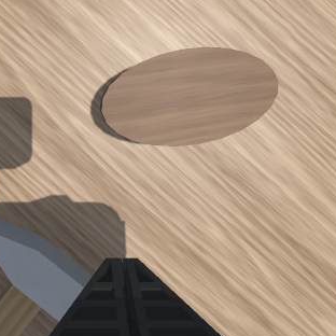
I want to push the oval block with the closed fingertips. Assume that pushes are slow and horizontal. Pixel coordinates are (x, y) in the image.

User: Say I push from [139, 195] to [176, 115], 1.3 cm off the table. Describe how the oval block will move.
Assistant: It slides along with almost no turn.

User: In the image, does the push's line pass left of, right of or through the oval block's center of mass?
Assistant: Through it

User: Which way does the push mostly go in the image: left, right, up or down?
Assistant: up
